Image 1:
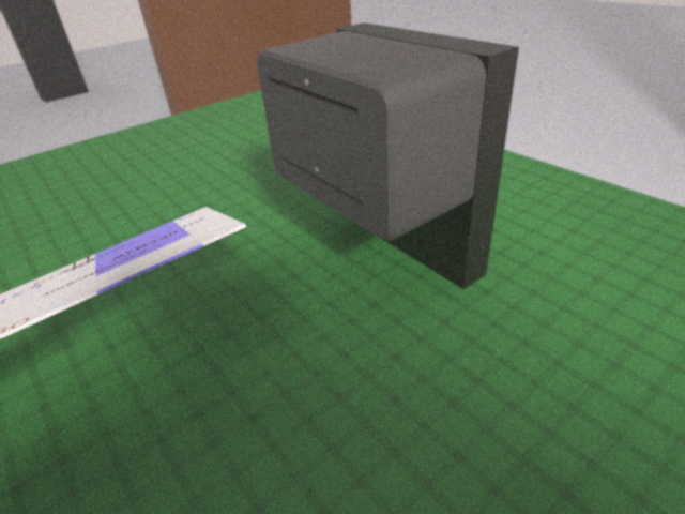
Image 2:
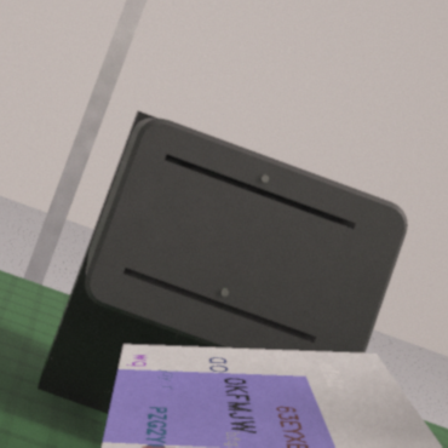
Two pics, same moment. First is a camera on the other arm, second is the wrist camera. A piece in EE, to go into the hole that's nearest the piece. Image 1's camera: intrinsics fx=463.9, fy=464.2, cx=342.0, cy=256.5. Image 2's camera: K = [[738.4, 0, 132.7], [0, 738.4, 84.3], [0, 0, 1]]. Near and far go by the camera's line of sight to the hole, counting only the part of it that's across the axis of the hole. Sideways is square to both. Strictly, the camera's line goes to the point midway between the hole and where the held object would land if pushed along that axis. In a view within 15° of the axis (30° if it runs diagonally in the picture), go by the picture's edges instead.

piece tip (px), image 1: (223, 215)
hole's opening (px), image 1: (317, 178)
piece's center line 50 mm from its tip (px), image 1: (73, 280)
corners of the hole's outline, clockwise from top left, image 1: (281, 156), (361, 201), (362, 206), (281, 160)
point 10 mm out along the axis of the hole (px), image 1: (295, 187)
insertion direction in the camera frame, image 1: [0.79, -0.40, 0.46]
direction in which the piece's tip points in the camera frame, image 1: [0.83, -0.43, 0.35]
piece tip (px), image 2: (248, 350)
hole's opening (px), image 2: (220, 305)
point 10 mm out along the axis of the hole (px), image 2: (225, 315)
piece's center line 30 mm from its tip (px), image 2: (264, 414)
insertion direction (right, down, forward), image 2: [-0.04, 0.04, 1.00]
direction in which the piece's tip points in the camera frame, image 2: [0.07, -0.01, 1.00]
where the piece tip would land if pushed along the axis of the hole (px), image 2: (220, 303)
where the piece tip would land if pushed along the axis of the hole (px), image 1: (317, 177)
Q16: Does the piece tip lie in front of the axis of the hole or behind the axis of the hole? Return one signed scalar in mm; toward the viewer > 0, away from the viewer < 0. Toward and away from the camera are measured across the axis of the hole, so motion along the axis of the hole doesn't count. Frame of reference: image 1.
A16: 0
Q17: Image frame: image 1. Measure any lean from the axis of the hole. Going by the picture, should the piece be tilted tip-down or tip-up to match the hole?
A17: tip-down
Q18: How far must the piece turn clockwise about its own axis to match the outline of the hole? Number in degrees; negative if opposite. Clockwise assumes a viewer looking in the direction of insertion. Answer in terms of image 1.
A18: +19
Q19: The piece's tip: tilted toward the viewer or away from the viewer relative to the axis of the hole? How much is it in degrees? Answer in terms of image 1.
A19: toward, 6°
